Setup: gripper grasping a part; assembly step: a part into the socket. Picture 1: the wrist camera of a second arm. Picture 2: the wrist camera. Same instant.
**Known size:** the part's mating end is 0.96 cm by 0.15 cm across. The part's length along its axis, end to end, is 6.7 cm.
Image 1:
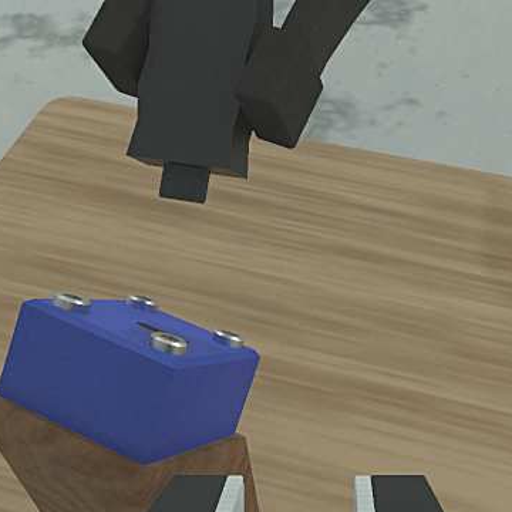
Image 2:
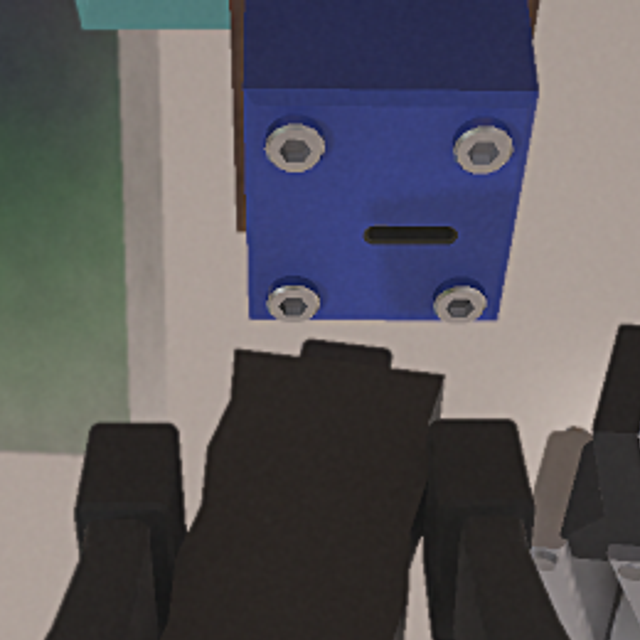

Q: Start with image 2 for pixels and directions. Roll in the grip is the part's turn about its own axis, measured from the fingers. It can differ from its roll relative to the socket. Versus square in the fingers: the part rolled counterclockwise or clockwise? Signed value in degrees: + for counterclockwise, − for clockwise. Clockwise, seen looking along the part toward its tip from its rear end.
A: 0
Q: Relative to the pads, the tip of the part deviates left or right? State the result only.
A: Right
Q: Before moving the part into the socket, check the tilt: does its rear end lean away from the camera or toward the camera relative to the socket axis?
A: Toward
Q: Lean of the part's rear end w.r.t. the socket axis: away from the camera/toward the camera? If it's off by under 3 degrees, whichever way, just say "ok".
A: Toward
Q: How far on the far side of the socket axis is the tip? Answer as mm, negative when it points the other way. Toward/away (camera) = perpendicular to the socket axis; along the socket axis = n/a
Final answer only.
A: -7.3
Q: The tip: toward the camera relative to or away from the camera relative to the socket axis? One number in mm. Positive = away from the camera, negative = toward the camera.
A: -7.3
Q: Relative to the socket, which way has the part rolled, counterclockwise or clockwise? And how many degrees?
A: Counterclockwise, 1 degree
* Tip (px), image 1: (181, 200)
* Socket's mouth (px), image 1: (162, 332)
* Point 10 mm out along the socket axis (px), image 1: (179, 280)
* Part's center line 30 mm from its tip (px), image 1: (209, 40)
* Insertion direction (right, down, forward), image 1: [-0.33, 0.93, 0.15]
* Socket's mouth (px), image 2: (410, 235)
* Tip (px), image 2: (348, 348)
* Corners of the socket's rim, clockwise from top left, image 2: (367, 228), (454, 229), (452, 242), (366, 242)
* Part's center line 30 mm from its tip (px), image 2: (298, 574)
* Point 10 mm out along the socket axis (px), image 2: (414, 299)
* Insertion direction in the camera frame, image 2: [-0.01, -0.86, 0.50]
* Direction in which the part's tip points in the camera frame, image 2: [0.17, -0.82, 0.55]
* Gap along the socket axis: 23.3 mm
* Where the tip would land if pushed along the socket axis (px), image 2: (343, 190)
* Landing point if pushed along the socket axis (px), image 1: (144, 316)
